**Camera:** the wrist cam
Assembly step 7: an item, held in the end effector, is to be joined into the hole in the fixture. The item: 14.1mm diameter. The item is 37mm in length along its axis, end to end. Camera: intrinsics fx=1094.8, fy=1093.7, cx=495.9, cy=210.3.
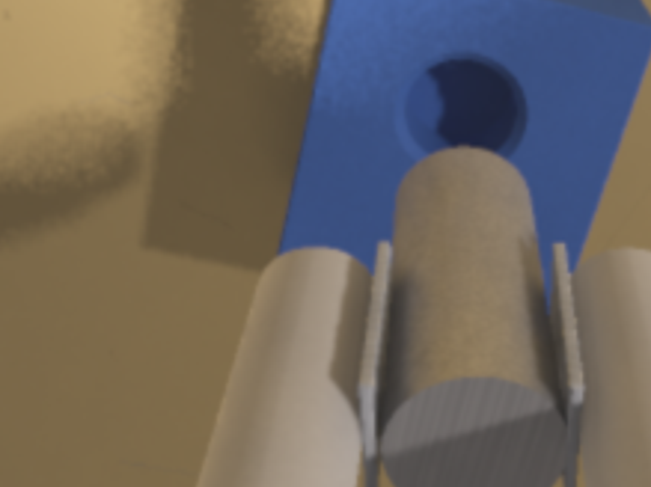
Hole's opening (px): (461, 116)
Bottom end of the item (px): (463, 208)
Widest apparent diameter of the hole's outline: 113 px
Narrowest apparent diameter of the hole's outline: 105 px
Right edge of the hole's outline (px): (517, 113)
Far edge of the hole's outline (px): (464, 167)
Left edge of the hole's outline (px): (404, 119)
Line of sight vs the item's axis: 30°
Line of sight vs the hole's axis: 21°
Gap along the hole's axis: 28.6 mm
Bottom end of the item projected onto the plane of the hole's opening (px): (457, 109)
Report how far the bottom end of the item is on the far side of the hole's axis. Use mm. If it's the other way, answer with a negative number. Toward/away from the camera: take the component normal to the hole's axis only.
-0.9
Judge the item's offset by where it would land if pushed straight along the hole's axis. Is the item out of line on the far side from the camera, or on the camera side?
On the camera side, 0.9 mm.
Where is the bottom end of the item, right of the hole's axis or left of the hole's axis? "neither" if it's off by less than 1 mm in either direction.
neither
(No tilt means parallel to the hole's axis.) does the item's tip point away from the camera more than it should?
no
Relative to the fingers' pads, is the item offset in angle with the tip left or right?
Left
